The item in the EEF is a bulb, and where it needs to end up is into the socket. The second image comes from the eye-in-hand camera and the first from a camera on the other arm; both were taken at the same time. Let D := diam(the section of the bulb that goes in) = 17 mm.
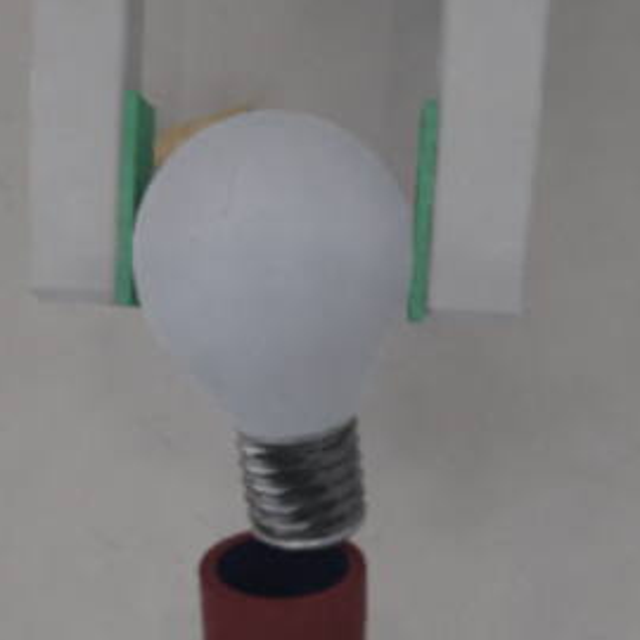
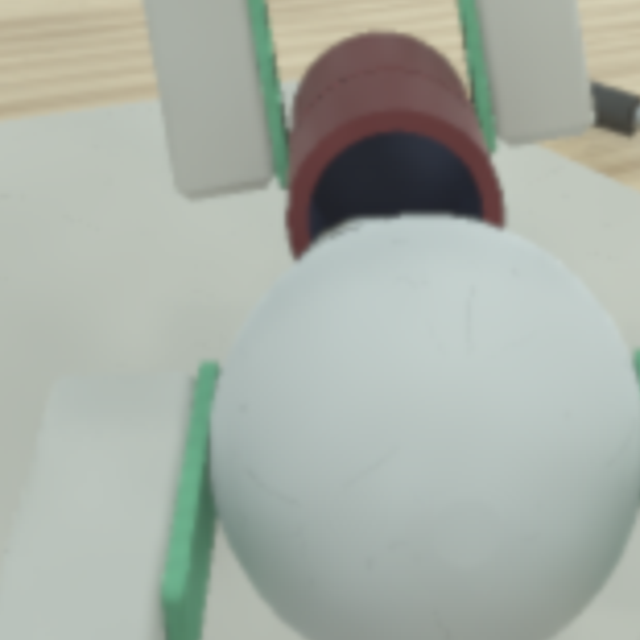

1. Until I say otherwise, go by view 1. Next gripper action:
Tilt the bulb's back end 5.7° right and 2.3° farther from the camera, pivoting on its leading end. Move the bulb 3.8 mm left and 6.9 mm closer to the camera. Then push it straight in.
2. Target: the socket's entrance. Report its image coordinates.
(282,564)
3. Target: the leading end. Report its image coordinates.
(308,522)
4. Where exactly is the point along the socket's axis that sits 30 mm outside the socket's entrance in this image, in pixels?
(275,350)
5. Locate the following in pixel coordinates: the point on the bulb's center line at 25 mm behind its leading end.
(286,355)
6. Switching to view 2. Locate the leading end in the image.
(369,296)
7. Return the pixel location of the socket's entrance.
(395,217)
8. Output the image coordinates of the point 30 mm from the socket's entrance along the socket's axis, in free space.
(412,325)
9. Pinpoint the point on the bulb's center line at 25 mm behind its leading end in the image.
(405,382)
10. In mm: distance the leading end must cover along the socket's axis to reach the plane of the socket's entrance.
2.7 mm
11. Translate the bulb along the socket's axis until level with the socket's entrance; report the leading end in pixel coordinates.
(369,286)
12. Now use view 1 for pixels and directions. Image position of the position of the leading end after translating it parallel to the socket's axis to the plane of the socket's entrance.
(309,539)
